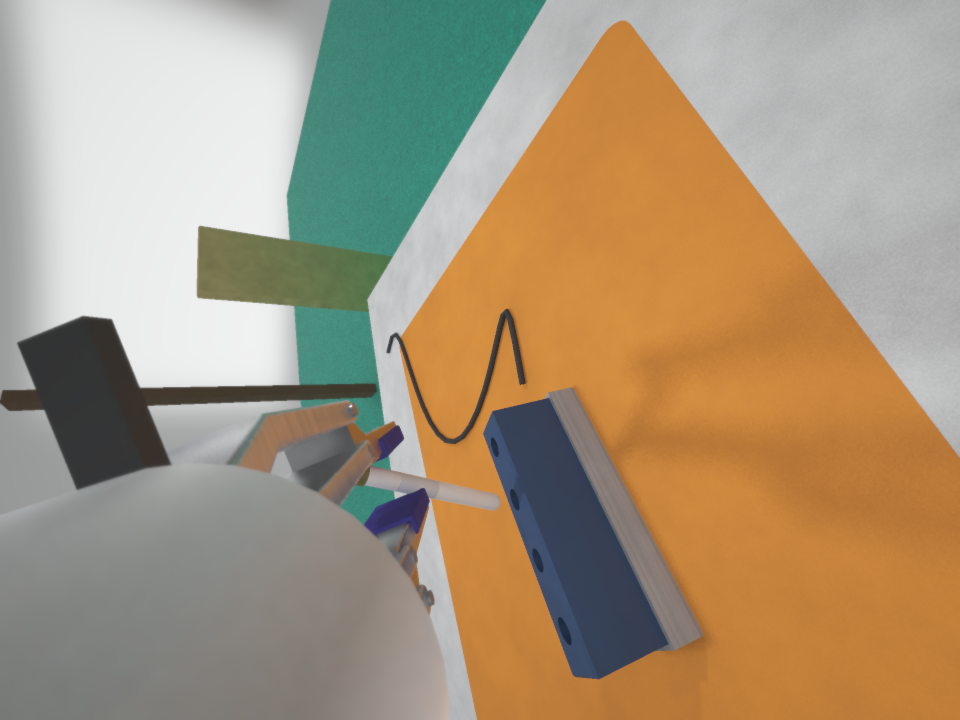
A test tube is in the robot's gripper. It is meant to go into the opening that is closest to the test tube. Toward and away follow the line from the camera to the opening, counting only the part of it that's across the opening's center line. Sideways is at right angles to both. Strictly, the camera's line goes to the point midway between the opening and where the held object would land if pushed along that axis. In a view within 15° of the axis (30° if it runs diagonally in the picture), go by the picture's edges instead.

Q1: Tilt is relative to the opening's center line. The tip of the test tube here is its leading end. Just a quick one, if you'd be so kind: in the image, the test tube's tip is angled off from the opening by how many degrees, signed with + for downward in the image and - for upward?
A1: +20°
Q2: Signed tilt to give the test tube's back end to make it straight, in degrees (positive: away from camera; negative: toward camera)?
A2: +28°
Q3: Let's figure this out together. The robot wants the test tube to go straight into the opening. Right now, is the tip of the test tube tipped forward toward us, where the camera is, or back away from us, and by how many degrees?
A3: Back away from us, 28 degrees.
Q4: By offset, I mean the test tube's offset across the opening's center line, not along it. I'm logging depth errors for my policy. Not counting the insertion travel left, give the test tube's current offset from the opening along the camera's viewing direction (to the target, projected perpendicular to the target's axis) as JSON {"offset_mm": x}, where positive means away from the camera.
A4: {"offset_mm": -3.4}
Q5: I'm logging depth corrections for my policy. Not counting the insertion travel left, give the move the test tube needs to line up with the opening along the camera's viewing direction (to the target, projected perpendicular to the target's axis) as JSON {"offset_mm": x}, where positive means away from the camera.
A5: {"offset_mm": 3.4}
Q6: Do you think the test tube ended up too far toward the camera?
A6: Yes
